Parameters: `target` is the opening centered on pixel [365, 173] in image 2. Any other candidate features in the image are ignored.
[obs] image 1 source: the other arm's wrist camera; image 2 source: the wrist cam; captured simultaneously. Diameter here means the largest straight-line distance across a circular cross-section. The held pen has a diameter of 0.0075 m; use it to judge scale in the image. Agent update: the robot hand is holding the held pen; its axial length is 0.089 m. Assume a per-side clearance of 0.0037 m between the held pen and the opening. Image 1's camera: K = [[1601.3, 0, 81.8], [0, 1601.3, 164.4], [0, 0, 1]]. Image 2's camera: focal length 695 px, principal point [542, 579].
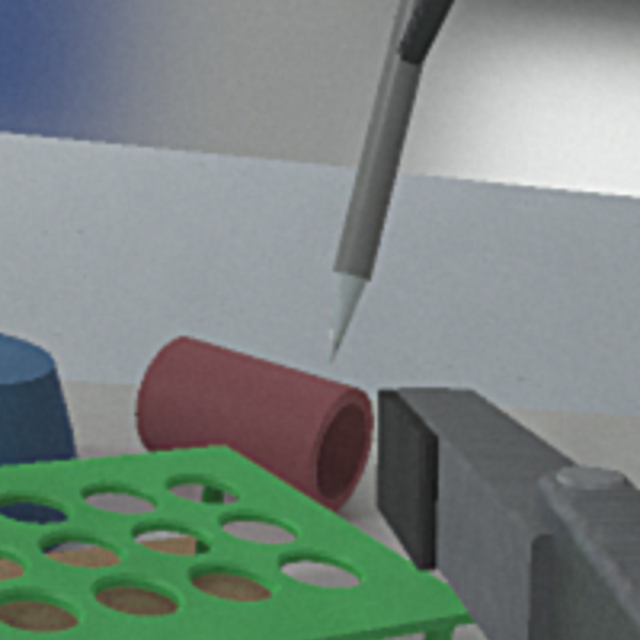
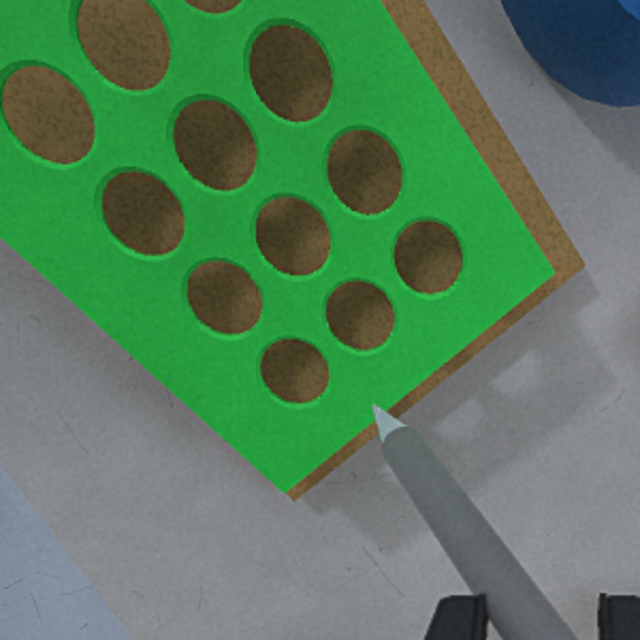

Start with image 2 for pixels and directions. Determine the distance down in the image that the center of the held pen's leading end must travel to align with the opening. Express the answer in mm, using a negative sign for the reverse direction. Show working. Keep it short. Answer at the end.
Leading end at [374, 406], opening at [365, 173]
Gap along the axis ≈ 33.6 mm
Pushed straight in, it lands at [373, 359]
Its miss has a component of 186.3 px down in the image
Scale that way ≈ 5.07 px/mm
Offset = 186.3 / 5.07 = 36.7 mm
Final answer: -36.7

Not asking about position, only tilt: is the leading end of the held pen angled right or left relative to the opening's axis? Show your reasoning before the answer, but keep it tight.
Leading end at [374, 406]
50 mm back along its center line: [477, 552]
If it were straight, that would be at [375, 528]
The difference has a component of 99.1 px right
At about 7.53 px/mm, that's 99.1 / 7.53 = 13.2 mm
Its tail end leans asin(13.2 / 50) = 15° that way, so its leading end points left
Final answer: left

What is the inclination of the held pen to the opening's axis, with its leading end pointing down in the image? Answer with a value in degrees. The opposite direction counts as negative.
-7

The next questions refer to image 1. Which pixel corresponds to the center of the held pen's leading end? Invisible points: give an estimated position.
[330, 363]

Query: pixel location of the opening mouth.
[121, 497]

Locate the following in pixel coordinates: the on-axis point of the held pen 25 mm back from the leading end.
[361, 236]

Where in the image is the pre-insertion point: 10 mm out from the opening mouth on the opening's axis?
[126, 449]

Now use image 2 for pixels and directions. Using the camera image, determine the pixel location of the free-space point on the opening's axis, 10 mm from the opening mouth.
[364, 175]

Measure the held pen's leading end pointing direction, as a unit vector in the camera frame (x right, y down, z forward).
[-0.45, -0.58, 0.68]

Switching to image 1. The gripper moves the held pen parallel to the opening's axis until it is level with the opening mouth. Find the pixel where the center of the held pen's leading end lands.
[307, 529]
